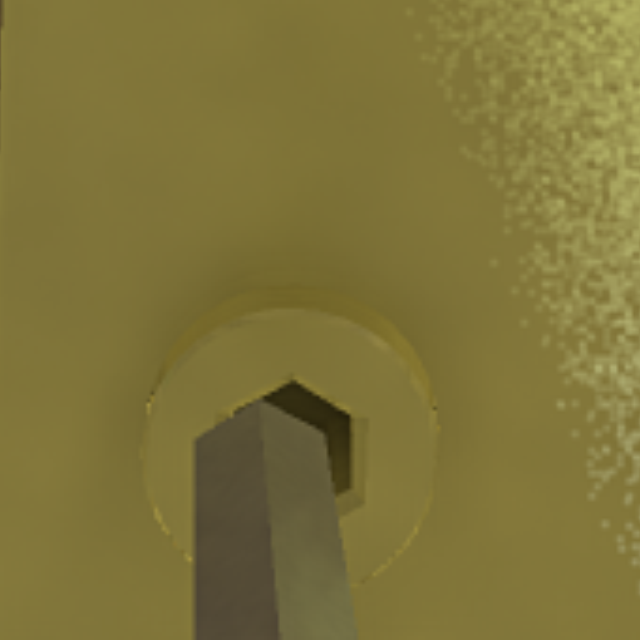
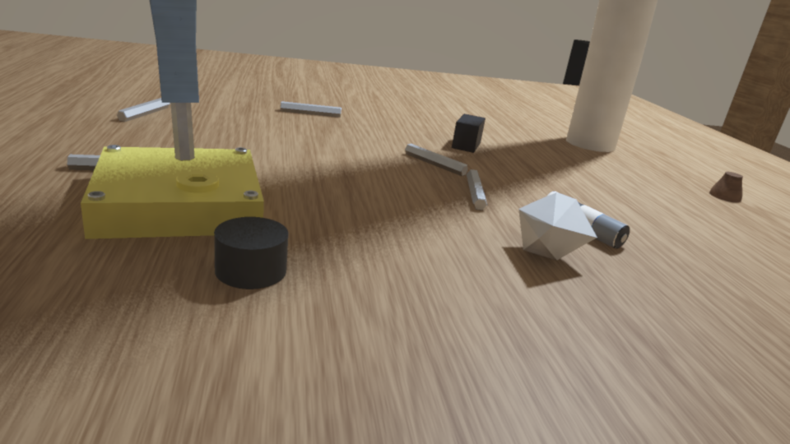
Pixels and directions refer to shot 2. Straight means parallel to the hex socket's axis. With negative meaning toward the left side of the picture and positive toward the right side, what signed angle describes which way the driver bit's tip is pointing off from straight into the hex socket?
+2°
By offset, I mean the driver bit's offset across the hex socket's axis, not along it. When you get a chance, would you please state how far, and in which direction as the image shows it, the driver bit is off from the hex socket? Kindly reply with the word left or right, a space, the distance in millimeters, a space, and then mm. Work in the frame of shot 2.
left 5.4 mm
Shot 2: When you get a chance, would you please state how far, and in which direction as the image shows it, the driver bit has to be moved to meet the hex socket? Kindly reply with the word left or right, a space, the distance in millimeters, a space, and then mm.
right 5.4 mm
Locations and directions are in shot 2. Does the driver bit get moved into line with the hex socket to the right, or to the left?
right
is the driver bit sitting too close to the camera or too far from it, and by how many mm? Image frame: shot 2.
too close to the camera, 1.7 mm
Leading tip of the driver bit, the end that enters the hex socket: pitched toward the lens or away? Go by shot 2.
Toward the lens
